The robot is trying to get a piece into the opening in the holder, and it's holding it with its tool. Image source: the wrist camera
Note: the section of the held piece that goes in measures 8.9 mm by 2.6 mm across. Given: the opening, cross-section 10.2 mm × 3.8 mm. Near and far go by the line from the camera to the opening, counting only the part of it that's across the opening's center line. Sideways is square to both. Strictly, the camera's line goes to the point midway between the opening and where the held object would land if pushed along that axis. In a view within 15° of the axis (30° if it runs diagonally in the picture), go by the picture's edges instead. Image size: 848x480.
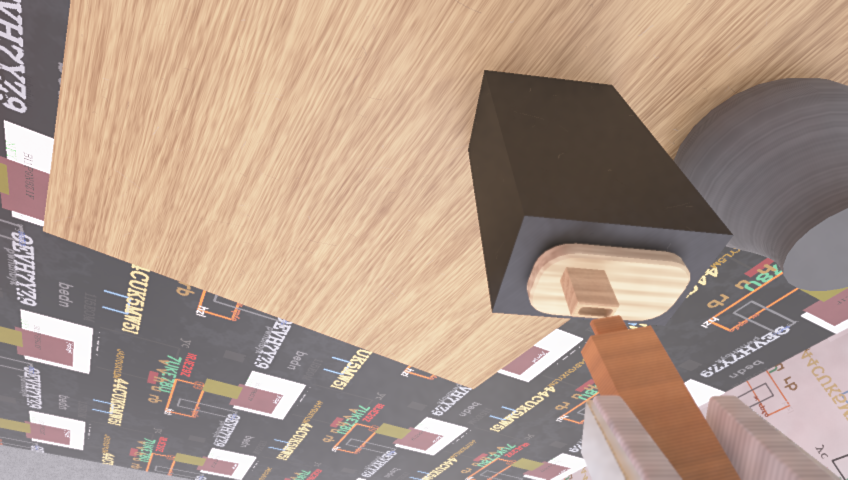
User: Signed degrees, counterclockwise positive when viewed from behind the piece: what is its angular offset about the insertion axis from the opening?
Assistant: +7
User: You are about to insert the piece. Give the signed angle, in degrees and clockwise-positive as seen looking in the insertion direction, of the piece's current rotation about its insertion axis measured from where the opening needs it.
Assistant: -7°
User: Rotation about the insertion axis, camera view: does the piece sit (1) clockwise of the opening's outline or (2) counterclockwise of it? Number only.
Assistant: 2
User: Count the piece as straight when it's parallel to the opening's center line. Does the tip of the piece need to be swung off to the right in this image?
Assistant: Yes.
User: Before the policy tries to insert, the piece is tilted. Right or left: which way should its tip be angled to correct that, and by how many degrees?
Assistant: Right, 6 degrees
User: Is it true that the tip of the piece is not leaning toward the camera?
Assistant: No
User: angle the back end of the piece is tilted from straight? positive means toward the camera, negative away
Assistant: -12°
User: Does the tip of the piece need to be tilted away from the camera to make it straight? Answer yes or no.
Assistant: yes
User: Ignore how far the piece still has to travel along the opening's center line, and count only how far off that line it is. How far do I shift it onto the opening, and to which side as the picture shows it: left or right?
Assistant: 1.7 mm to the left
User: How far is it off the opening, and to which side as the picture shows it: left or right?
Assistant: 1.7 mm to the right
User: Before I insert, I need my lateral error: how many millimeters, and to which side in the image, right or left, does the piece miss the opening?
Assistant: 1.7 mm, right
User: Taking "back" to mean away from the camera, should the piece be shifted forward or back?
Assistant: back
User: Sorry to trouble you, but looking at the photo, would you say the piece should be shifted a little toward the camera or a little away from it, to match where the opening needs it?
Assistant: away
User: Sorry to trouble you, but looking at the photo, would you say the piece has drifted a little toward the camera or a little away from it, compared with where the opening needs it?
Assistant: toward
